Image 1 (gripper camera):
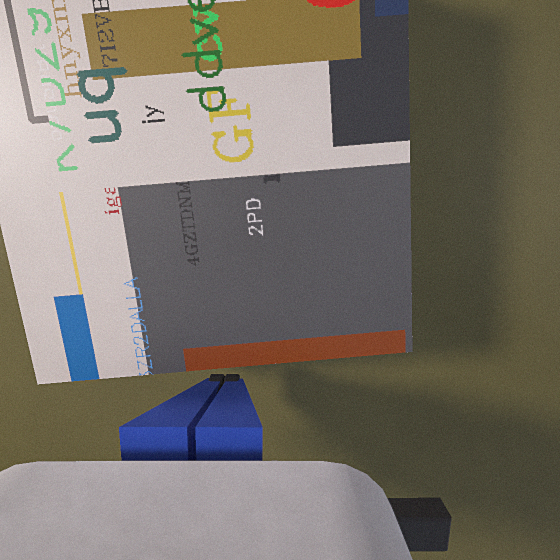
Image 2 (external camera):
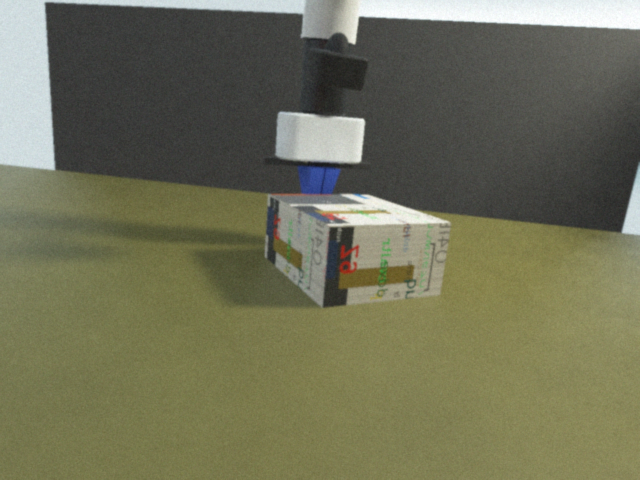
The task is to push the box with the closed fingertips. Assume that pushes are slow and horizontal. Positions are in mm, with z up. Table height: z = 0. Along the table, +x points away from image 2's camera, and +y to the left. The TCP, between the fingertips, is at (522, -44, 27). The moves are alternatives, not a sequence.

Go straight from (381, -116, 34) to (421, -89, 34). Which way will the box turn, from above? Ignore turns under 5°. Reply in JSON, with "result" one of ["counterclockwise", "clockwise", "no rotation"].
{"result": "no rotation"}

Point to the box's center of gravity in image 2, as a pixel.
(348, 241)

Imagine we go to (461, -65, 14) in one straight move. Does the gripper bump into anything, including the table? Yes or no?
Yes

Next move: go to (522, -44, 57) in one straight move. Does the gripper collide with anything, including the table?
No.

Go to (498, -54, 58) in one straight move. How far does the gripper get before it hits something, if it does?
About 16 mm
